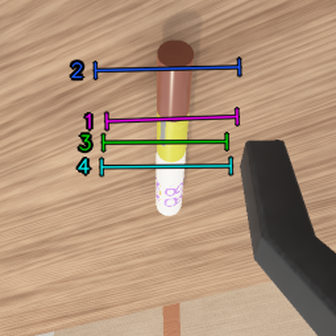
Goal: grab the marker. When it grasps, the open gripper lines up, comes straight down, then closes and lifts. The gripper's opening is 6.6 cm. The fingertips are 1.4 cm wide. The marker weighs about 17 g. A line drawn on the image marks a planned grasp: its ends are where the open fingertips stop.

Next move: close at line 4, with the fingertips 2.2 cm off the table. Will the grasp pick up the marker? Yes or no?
No
